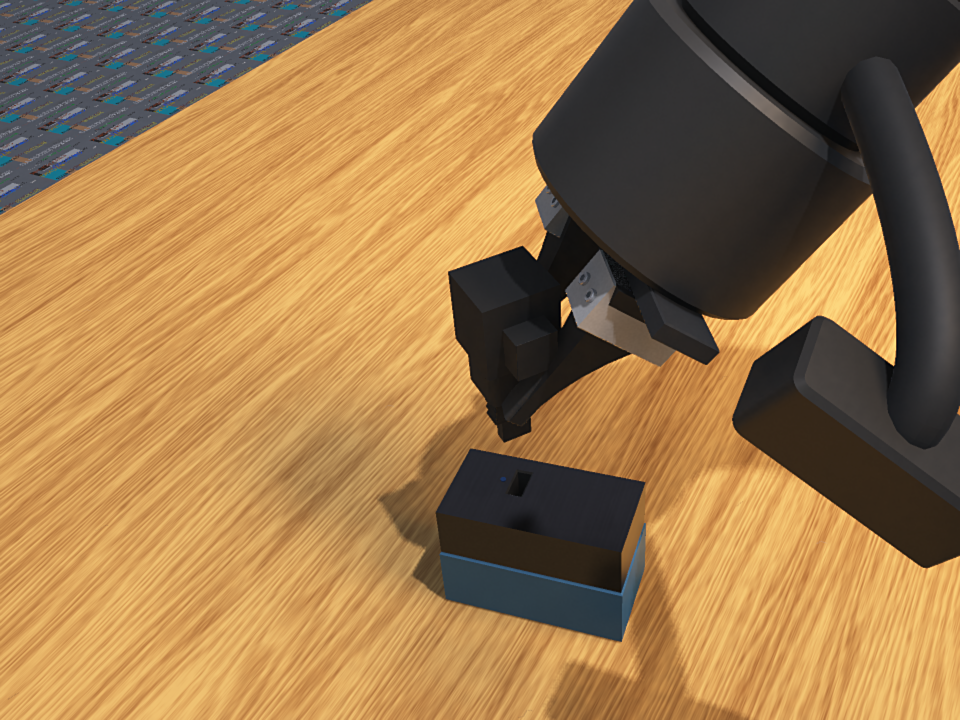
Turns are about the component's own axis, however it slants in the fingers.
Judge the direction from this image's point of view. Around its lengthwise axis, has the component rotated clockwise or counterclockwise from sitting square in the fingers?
Counterclockwise
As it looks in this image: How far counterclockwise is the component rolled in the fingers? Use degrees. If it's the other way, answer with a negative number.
+18
